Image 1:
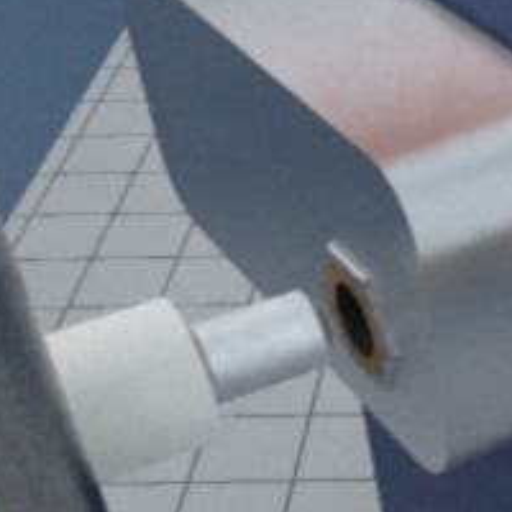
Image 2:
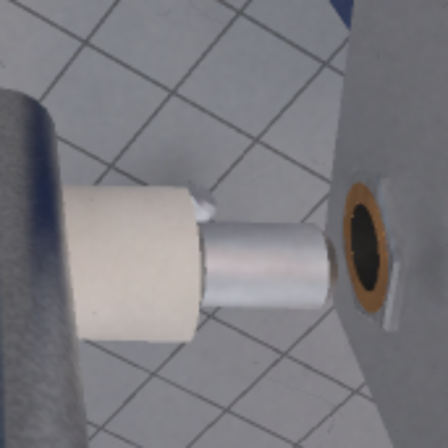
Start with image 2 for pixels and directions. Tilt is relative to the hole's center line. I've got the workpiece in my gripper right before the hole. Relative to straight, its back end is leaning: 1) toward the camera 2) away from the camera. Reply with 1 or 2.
1
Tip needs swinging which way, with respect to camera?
Toward the camera.
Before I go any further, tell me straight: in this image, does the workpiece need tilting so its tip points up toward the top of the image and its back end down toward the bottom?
Yes
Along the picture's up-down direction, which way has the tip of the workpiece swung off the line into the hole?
Downward
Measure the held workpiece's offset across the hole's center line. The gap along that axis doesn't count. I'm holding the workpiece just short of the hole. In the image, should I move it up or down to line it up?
up
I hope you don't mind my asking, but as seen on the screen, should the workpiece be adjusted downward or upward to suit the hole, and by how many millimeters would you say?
Upward, 2 mm
